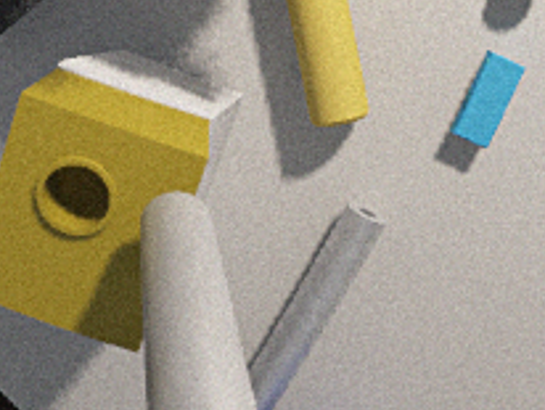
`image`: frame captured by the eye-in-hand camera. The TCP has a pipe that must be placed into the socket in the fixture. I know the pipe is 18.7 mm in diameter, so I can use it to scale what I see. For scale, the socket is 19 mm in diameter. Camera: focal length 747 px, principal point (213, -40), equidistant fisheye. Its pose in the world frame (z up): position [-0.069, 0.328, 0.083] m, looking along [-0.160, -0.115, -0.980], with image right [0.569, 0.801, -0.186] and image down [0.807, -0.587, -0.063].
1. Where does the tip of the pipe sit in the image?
(175, 224)
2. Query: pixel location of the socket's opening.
(75, 197)
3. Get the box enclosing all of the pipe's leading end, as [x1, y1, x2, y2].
[139, 192, 211, 254]
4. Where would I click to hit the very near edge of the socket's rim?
(86, 167)
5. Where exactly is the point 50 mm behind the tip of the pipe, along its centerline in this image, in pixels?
(190, 336)
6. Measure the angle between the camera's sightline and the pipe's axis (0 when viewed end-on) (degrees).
27.7°
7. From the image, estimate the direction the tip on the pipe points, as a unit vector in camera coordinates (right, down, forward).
[-0.10, -0.13, 0.99]
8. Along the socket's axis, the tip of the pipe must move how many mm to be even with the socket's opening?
7.9 mm
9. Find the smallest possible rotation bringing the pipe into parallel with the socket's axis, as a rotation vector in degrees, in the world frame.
[1, -9, 1]
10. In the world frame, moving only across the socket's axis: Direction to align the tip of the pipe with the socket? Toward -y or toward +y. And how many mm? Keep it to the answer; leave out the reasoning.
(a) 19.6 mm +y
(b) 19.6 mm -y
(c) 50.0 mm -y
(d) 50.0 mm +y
b
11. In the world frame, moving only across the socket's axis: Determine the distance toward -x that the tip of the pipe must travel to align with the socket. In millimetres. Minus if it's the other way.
18.9
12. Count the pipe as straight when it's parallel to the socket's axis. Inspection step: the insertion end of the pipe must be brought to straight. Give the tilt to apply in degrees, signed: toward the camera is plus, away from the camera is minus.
-4.9°
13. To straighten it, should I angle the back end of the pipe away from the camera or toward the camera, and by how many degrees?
Toward the camera, 4.9 degrees
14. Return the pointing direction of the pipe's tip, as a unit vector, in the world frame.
[-0.32, -0.12, -0.94]
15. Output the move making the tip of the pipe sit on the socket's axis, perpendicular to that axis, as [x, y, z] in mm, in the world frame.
[-18.9, -19.6, 5.4]
